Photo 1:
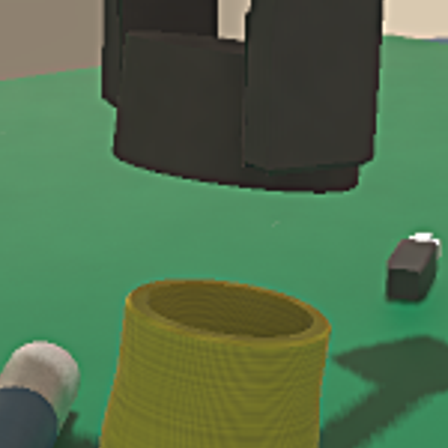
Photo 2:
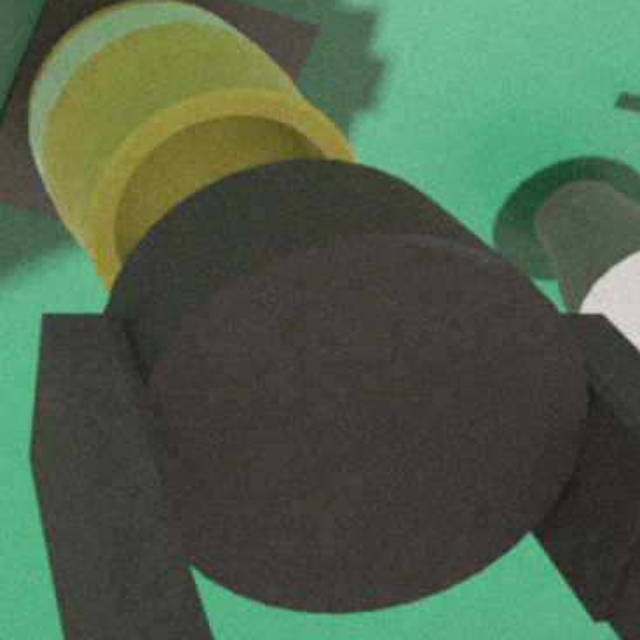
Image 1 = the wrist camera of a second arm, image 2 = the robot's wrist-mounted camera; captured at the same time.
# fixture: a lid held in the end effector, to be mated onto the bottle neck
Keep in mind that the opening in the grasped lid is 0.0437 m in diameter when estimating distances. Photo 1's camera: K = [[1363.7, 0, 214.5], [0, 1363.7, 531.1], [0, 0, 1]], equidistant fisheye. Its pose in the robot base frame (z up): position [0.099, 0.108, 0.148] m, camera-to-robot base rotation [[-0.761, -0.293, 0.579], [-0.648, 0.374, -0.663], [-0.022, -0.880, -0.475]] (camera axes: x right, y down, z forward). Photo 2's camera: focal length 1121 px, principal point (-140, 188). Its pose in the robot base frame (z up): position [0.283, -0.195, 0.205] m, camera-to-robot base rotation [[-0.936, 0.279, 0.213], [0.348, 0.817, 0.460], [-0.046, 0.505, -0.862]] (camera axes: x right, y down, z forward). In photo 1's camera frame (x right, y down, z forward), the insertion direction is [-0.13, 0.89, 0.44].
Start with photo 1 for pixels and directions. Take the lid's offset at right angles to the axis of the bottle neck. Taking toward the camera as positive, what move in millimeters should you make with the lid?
-1.1 mm
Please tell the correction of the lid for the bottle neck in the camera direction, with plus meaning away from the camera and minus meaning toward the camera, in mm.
+1.1 mm
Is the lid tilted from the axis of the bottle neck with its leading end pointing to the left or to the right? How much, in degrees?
0°
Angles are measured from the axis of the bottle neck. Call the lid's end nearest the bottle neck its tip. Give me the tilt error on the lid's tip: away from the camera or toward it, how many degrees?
Toward the camera, 2°
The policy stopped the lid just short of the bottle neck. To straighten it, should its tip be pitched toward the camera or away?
Its tip should be pitched away from the camera.
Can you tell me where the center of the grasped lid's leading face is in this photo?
(235, 167)
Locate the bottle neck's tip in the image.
(229, 308)
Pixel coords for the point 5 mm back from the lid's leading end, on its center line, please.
(238, 142)
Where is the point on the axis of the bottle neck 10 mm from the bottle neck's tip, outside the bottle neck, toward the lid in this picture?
(236, 261)
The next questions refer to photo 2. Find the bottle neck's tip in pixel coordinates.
(227, 222)
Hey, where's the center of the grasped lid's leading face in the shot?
(288, 334)
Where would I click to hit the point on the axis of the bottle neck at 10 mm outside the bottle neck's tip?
(248, 250)
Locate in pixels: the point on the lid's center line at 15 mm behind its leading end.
(329, 394)
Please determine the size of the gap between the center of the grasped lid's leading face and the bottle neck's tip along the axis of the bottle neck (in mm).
29.2
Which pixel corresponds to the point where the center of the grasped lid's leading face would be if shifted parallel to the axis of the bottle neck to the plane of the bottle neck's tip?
(220, 241)
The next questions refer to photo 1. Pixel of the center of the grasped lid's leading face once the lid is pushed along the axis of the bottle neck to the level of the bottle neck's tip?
(214, 307)
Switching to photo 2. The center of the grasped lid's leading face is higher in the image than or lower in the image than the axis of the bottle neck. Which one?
lower
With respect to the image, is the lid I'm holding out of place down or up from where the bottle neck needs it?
down
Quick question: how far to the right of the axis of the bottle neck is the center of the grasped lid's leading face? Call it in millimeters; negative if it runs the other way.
-0.6
